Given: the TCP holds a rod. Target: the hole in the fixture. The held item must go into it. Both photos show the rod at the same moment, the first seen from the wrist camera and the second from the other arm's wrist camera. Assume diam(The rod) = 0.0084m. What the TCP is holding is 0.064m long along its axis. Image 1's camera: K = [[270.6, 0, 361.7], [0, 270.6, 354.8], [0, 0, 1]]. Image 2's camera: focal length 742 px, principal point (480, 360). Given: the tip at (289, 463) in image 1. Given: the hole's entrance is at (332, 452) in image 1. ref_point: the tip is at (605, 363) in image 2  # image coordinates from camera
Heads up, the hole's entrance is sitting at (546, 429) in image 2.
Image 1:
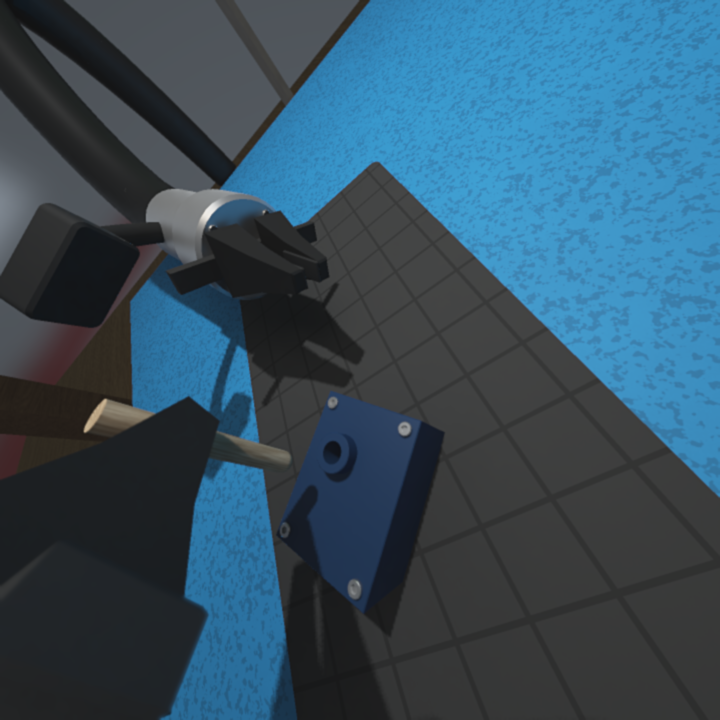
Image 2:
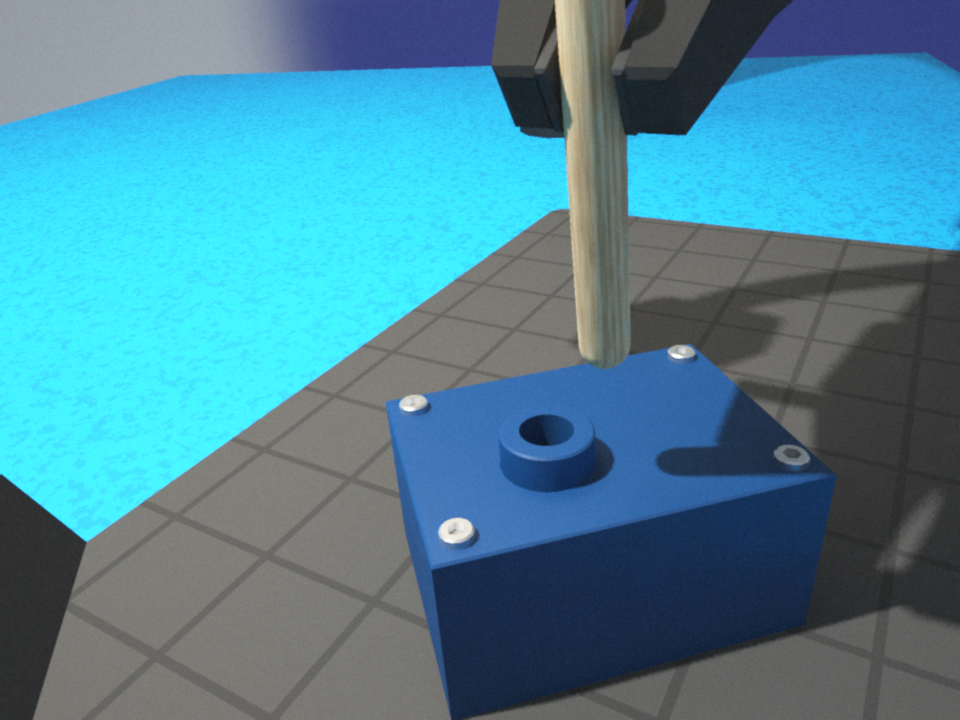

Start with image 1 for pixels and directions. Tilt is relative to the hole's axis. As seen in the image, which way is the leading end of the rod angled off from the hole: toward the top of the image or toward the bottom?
bottom

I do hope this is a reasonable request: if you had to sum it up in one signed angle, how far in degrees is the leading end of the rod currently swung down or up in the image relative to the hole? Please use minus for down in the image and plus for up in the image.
-7.7°

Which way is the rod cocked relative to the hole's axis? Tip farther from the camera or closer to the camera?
Closer

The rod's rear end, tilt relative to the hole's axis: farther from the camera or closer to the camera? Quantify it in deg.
Farther, 4.7°

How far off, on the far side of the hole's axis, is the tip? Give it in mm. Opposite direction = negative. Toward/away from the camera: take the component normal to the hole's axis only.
+9.2

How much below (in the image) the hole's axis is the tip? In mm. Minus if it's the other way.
+5.7

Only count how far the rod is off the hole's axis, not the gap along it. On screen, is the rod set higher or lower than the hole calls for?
lower
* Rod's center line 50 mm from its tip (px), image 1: (158, 430)
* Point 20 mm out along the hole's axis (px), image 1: (301, 449)
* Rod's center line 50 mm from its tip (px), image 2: (591, 51)
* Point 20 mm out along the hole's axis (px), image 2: (543, 332)
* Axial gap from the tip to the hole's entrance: 16.1 mm
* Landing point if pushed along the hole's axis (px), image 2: (603, 442)
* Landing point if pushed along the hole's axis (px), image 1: (314, 464)

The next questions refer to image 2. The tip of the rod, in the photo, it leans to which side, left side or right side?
right

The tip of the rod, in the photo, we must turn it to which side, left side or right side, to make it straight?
left
